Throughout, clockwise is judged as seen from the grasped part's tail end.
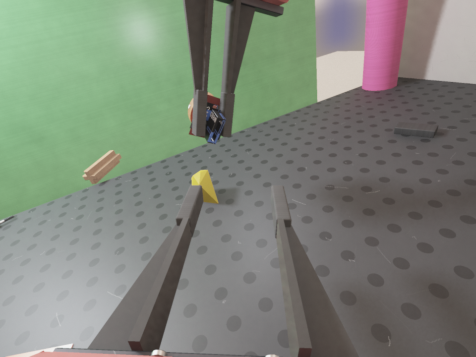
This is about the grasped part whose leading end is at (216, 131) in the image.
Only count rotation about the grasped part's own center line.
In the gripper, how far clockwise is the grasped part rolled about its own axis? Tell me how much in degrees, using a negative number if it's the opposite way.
-12
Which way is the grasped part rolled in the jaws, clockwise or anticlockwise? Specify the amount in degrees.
anticlockwise, 12°
